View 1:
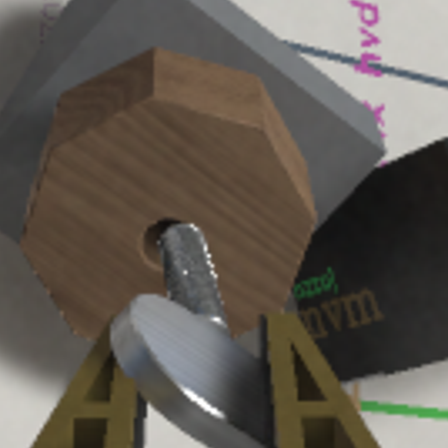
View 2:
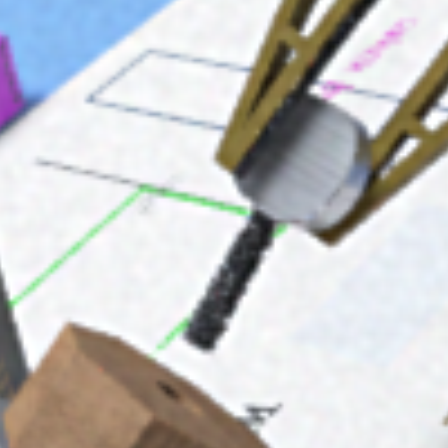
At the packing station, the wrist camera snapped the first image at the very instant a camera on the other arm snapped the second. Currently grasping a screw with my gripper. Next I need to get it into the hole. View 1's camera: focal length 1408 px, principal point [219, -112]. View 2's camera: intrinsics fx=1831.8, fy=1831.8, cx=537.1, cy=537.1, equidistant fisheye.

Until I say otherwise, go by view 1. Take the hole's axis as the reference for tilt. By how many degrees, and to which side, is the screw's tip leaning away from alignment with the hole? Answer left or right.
6.3 degrees, left
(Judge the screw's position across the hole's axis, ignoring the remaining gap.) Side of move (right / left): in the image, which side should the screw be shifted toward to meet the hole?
Left
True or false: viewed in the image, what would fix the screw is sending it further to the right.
False
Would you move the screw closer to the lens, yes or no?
No
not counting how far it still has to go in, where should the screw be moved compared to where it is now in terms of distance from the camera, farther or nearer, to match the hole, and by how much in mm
farther, 5 mm
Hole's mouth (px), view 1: [169, 245]
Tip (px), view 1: [181, 243]
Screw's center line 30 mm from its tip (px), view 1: [215, 388]
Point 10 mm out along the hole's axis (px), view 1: [168, 286]
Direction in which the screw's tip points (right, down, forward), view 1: [-0.14, -0.26, 0.95]
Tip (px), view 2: [195, 345]
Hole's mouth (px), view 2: [180, 397]
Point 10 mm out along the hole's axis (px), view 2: [220, 340]
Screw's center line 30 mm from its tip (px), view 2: [301, 154]
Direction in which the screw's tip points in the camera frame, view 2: [-0.50, 0.86, 0.13]
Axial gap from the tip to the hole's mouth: 8 mm
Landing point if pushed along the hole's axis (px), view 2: [163, 392]
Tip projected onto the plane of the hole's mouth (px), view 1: [181, 211]
